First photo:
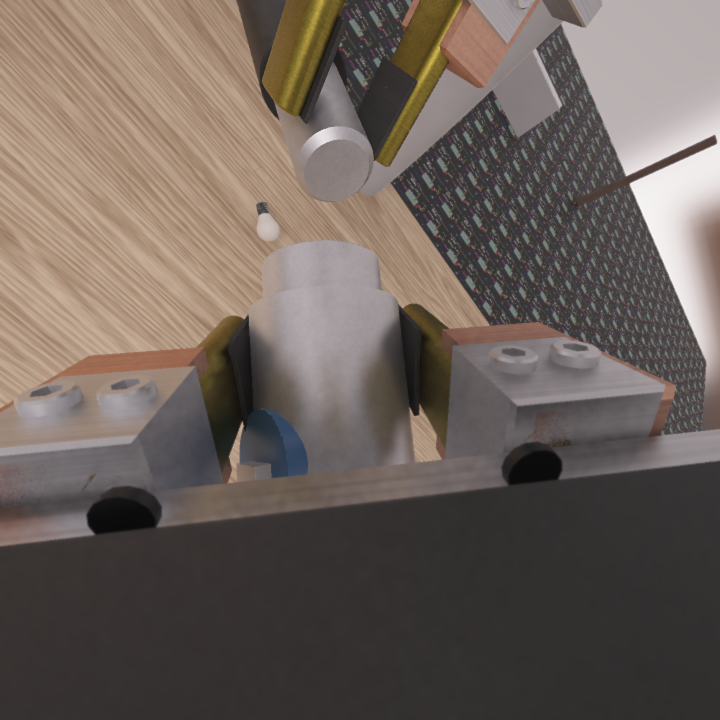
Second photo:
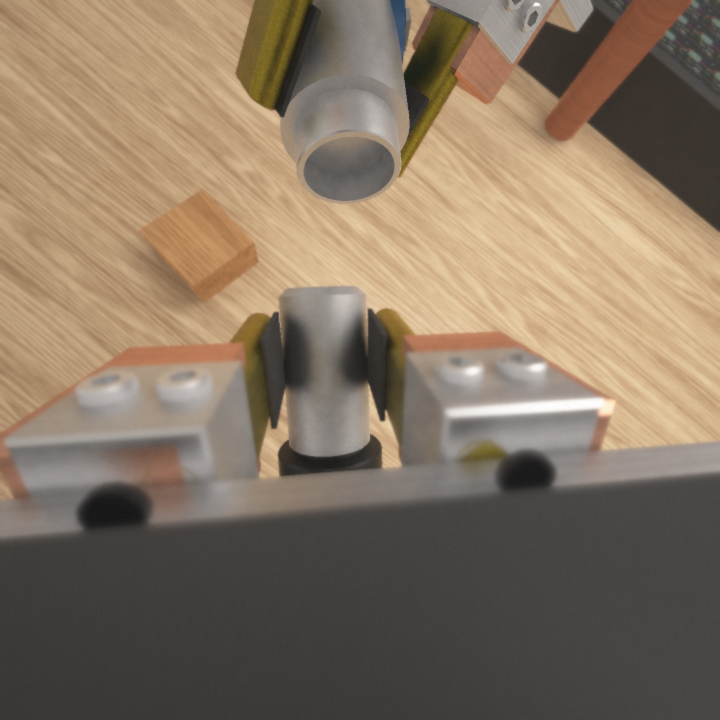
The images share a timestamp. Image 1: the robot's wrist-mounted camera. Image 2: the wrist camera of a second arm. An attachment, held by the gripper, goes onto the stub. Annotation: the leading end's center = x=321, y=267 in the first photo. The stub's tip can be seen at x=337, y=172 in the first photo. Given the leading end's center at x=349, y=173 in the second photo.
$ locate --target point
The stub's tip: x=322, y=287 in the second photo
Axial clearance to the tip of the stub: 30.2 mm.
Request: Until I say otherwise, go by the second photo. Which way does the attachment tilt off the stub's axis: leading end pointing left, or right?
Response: Right

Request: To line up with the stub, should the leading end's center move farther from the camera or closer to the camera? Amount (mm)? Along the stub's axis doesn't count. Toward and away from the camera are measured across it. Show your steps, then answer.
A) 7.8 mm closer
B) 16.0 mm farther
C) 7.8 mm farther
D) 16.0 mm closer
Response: The second photo: leading end at x=349, y=173, stub at x=322, y=287
The first photo: leading end at x=321, y=267, stub at x=337, y=172
Let g be the gap along the axis, d the offset away from the second photo's camera, and s the offset to the right in the second photo
s ≈ 8.4 mm
In the second photo it looks 29.9 mm out along the axis: 1.0 g - 0.04 d = 29.9
In the first photo it looks -11.3 mm across the axis (right is positive): -0.81 d - 0.59 s = -11.3
Solving: g = 30.2 mm, d = 7.8 mm
=> A

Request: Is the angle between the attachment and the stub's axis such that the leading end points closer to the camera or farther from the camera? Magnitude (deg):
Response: Closer, 19°
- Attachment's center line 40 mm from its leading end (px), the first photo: x=334, y=435
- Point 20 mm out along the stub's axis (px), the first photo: x=355, y=225
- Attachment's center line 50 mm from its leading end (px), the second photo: x=333, y=17
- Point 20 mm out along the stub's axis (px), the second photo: x=318, y=205
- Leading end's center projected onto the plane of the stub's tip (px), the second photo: x=353, y=288
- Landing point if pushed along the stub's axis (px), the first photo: x=296, y=183

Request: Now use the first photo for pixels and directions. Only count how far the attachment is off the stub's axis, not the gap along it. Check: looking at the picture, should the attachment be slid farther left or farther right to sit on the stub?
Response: Farther right
